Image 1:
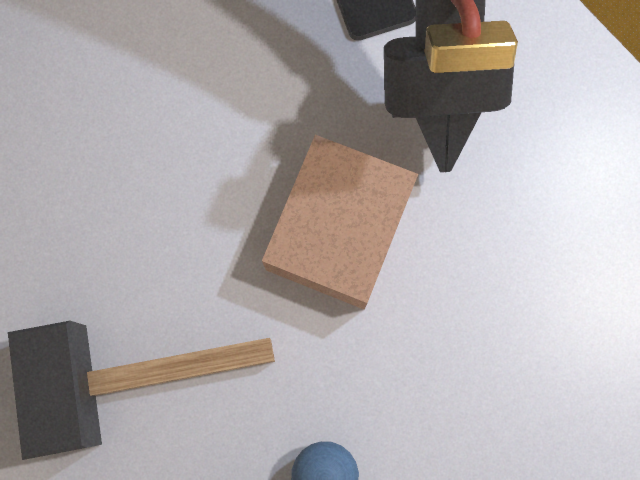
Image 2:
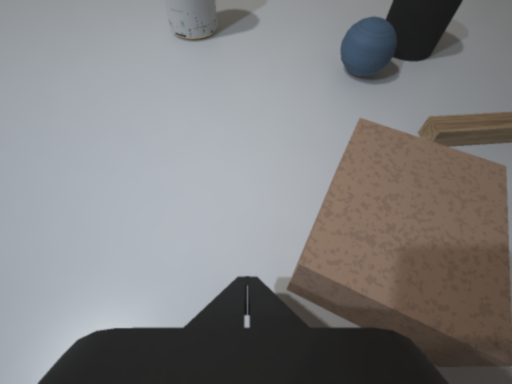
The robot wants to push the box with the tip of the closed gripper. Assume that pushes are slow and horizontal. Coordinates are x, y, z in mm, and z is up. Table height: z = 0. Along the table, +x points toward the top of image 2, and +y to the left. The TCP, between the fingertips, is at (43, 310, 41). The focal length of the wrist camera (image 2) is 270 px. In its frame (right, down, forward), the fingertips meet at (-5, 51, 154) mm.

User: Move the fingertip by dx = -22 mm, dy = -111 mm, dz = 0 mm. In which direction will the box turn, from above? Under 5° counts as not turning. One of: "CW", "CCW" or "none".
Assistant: CCW

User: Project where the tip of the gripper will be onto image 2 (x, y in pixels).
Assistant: (454, 324)

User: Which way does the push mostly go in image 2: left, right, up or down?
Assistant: right

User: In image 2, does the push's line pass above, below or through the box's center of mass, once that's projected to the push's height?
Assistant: Below it

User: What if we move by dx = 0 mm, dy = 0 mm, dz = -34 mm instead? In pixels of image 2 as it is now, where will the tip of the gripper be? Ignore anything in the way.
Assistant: (247, 294)

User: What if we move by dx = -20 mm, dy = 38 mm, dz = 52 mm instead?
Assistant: (144, 295)

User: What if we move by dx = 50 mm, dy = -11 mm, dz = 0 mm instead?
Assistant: (264, 205)

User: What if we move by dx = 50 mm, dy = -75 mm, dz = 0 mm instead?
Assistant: (359, 207)
